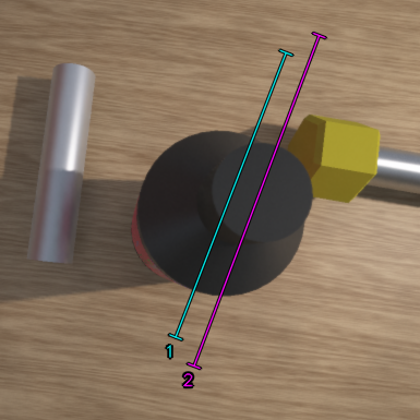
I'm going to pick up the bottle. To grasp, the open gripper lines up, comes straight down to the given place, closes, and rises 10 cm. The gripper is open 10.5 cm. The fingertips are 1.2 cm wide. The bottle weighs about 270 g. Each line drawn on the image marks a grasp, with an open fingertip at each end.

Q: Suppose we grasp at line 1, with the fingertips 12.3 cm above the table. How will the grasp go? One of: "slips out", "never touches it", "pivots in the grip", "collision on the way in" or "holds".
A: holds
